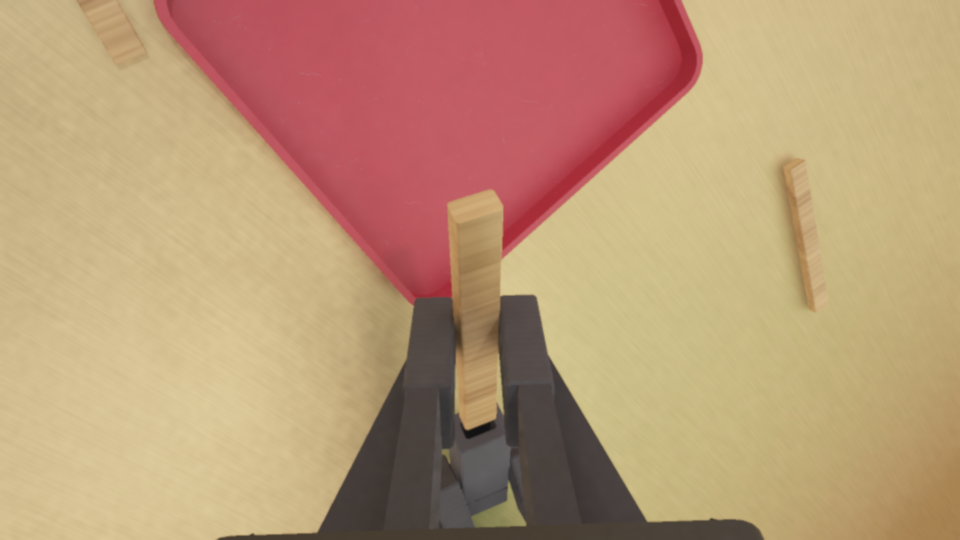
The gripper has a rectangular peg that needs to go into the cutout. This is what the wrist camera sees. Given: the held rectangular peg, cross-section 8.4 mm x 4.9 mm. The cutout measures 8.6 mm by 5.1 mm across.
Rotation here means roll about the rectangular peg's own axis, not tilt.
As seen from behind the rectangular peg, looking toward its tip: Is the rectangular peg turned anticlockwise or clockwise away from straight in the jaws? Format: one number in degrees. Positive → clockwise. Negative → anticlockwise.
-21

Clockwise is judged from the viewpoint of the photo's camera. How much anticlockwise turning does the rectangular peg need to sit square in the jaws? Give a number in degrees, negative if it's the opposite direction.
-21

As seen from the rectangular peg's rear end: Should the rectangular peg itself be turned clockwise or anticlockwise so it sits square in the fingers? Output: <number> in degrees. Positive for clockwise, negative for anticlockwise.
+21

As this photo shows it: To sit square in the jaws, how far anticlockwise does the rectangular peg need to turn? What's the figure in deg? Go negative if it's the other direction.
-21
